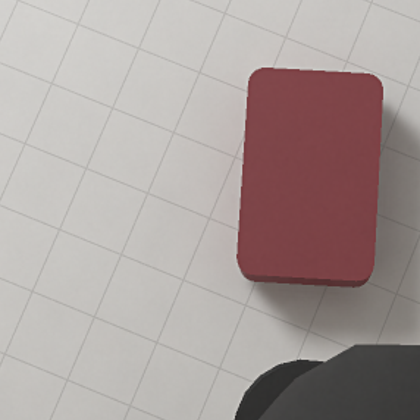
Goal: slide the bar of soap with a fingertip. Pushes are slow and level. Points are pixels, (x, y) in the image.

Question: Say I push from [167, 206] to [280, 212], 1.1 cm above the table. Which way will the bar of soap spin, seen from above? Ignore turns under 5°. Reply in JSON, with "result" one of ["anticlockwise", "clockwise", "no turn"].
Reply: {"result": "anticlockwise"}
